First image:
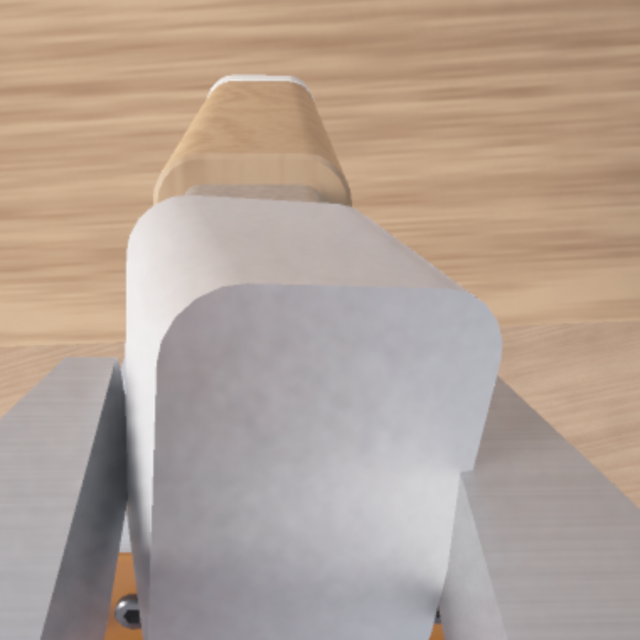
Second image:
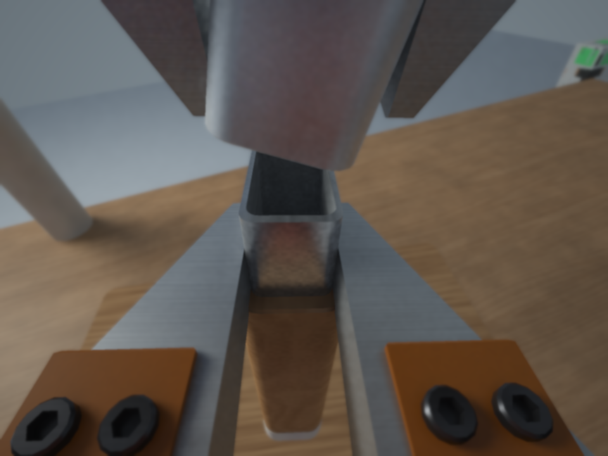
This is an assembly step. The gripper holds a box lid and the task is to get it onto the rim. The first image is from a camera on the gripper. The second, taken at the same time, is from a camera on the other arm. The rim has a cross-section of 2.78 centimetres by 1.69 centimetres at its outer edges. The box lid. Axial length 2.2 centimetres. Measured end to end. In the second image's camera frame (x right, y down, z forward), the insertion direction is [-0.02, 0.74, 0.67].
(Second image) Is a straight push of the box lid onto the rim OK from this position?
Not yet. Swing the box lid's rear end 13° to the left, pivoting on its leading end. Roll it 6° anticlockwise, as seen from its rear end. Move the box lid 3 mm toward the viewer. Then push it straight on.

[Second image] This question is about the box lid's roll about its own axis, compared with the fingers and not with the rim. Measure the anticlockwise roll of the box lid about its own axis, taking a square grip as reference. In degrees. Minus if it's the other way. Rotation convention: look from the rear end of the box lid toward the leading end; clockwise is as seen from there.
-6

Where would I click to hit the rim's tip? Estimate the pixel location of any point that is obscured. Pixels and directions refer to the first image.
(251, 362)

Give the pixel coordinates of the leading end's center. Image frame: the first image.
(248, 381)

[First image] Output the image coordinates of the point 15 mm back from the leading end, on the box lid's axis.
(290, 469)

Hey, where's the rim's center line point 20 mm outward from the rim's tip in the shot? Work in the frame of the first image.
(246, 465)

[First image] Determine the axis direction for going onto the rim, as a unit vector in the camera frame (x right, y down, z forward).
[-0.04, -0.48, 0.87]

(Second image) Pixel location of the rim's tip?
(291, 174)

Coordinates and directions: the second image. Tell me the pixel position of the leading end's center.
(290, 114)

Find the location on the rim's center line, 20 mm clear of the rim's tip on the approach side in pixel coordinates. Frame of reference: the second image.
(290, 55)

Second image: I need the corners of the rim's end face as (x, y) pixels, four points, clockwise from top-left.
(253, 141), (327, 142), (345, 221), (236, 222)

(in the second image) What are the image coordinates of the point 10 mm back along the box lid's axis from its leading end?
(305, 50)

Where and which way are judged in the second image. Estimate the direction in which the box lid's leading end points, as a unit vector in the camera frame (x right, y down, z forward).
[-0.26, 0.72, 0.64]

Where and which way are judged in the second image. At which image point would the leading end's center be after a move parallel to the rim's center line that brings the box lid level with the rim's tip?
(291, 167)

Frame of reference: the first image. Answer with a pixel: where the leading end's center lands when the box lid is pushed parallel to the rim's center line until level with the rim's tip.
(250, 337)
